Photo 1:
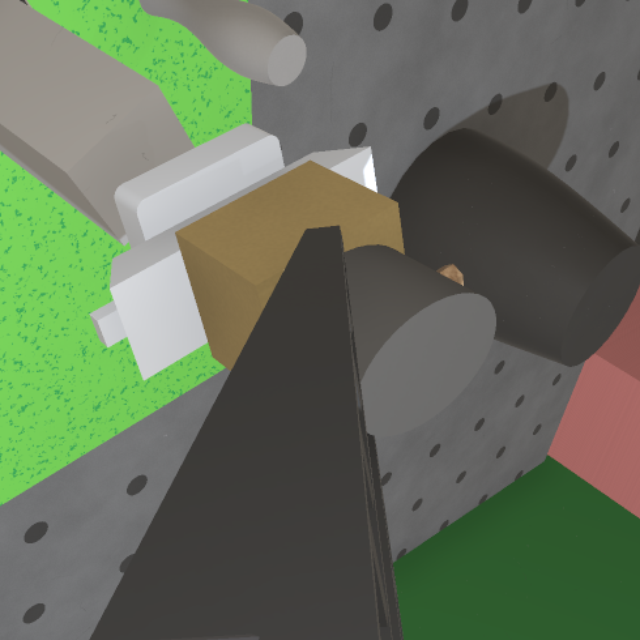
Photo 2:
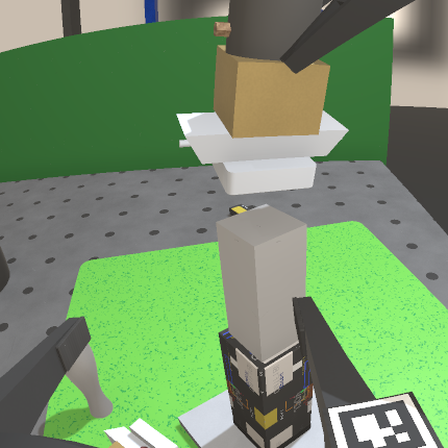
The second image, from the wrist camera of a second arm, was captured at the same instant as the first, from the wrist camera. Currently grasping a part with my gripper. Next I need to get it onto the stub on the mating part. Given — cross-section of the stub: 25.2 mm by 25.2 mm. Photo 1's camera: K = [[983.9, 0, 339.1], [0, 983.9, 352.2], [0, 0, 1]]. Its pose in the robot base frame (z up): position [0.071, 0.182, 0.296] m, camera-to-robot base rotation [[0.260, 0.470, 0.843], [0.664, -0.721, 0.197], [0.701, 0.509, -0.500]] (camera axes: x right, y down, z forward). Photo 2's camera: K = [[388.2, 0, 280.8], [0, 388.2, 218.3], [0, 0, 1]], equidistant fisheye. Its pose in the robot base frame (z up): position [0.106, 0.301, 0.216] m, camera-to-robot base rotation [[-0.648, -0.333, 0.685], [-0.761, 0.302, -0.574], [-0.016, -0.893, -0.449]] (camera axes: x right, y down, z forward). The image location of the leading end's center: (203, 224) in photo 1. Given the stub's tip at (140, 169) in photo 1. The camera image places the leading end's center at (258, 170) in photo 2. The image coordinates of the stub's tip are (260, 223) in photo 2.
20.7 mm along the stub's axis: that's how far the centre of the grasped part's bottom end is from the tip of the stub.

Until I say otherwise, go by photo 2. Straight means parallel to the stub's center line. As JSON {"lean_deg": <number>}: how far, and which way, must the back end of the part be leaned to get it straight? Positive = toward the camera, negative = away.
{"lean_deg": -8}

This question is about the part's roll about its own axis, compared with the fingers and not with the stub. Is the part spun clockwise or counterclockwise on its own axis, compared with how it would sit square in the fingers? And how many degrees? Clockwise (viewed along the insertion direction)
0 degrees

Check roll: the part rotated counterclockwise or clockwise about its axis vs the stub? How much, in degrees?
19 degrees clockwise

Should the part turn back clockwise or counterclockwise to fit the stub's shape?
counterclockwise

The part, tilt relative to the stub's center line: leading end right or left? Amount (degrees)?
7 degrees left

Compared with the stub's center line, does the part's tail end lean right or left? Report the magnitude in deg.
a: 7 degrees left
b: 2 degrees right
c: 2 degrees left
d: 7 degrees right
d

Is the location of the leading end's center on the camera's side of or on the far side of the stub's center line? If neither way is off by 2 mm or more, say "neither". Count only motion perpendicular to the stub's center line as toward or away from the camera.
far side

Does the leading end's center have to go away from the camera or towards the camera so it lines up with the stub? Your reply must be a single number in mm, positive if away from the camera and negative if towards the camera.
-2.5

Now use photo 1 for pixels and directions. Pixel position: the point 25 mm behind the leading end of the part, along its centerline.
(278, 271)

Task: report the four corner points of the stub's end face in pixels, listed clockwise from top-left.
(66, 172), (158, 85), (205, 165), (124, 246)

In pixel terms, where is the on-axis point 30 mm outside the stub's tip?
(235, 234)

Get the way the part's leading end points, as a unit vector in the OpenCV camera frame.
[-0.63, -0.42, 0.65]

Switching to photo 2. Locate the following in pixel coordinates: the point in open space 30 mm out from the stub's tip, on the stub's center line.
(257, 147)

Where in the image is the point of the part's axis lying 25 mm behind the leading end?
(264, 105)

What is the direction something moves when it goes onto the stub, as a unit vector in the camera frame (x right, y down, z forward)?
[0.02, 0.89, 0.45]

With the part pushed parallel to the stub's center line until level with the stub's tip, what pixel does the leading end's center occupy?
(260, 220)

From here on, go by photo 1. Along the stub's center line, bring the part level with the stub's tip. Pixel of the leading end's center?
(140, 179)
